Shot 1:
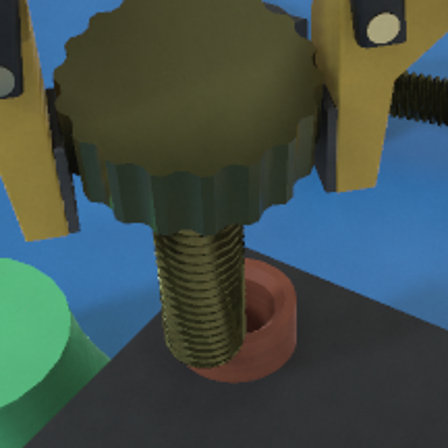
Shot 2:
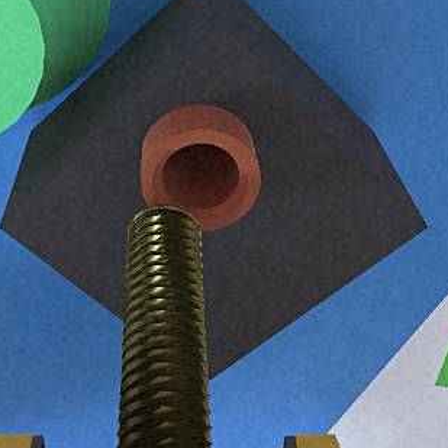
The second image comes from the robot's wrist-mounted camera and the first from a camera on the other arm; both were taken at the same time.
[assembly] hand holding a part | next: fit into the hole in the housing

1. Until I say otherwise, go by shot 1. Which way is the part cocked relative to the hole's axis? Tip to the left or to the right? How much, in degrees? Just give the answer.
1° left
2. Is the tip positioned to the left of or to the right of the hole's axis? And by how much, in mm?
6 mm left
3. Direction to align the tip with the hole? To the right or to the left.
right
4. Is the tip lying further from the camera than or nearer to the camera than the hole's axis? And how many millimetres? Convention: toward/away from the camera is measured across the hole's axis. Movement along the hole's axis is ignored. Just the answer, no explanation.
11 mm nearer
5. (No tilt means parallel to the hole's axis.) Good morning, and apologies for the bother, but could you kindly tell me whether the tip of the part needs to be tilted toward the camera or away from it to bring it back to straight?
Toward
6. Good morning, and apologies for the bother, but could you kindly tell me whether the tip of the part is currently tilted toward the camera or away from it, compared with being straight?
Away
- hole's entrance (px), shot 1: (234, 299)
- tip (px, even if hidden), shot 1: (205, 335)
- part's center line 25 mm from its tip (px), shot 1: (200, 261)
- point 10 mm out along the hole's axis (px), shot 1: (231, 263)
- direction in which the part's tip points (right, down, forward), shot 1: [-0.01, 0.58, 0.82]
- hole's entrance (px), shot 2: (200, 182)
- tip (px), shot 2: (164, 227)
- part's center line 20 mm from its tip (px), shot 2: (164, 306)
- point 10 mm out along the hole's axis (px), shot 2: (203, 210)
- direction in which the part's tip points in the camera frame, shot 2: [0.01, -0.59, 0.80]
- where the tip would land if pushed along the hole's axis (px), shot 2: (164, 222)
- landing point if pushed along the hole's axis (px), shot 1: (205, 341)
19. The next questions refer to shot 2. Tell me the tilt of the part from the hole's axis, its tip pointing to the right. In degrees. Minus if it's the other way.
1
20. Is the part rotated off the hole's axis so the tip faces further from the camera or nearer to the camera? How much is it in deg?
12° nearer
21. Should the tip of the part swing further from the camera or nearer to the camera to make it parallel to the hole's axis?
further
